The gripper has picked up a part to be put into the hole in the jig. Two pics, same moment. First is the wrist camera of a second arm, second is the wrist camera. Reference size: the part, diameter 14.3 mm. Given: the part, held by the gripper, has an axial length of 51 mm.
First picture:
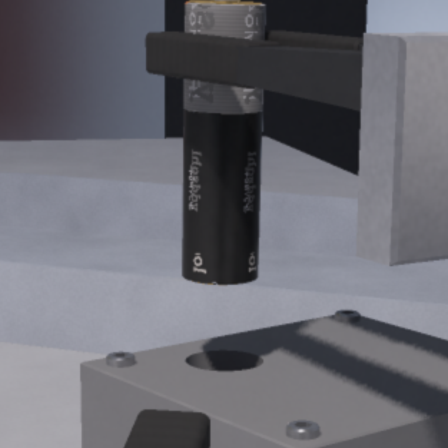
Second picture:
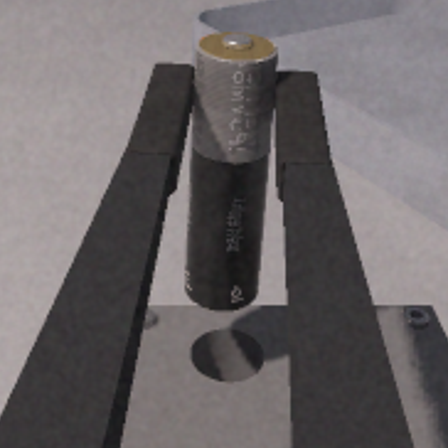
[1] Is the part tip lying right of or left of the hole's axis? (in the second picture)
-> Left

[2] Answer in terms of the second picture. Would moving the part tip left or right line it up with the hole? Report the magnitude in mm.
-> 1.9 mm right

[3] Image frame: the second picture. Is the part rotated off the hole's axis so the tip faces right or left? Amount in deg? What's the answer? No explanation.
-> 1 degree left

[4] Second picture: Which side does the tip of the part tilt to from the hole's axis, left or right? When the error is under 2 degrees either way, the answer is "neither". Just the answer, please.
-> neither

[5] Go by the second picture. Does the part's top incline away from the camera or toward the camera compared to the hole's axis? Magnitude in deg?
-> 0 degrees

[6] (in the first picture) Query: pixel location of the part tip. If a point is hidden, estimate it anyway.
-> (220,277)

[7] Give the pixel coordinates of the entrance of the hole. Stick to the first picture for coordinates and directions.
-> (224,360)

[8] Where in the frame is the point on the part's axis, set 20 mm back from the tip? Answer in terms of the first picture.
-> (222,170)

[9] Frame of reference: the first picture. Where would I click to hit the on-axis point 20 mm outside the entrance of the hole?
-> (225,257)

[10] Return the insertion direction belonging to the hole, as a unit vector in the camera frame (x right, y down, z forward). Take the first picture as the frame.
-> [-0.02, 0.96, 0.26]

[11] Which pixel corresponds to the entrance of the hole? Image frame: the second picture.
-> (227,354)

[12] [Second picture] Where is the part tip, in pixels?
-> (221,288)

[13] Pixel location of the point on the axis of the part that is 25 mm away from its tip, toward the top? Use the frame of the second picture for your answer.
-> (228,173)

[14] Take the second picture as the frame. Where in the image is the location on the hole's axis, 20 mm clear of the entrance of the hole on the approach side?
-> (232,270)

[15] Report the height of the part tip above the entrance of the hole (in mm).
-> 16.5

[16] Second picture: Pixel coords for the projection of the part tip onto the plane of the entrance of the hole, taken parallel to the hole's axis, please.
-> (217,357)

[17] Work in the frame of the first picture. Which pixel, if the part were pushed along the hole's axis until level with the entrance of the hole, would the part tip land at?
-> (219,363)

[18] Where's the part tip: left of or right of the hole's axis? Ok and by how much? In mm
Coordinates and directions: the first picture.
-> 1.0 mm left

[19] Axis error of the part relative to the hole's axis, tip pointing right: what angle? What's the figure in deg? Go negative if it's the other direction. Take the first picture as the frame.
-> -1

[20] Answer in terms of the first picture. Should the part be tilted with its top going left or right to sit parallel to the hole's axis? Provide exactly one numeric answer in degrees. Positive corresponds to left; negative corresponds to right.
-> 1
